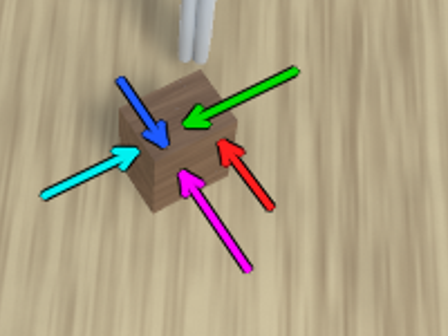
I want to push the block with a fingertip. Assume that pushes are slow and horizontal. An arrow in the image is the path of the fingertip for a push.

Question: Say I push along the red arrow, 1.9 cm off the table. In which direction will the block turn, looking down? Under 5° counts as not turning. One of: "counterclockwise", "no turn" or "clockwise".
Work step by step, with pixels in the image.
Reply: The push goes from (270, 207) to (222, 143).
In the image, it goes mostly up.
The center of mass is at (176, 143). Projected to the push's height, it's at (175, 148).
The push's line passes right of the center of mass.
Pushing up, right of the center of mass, turns it counterclockwise.
Answer: counterclockwise
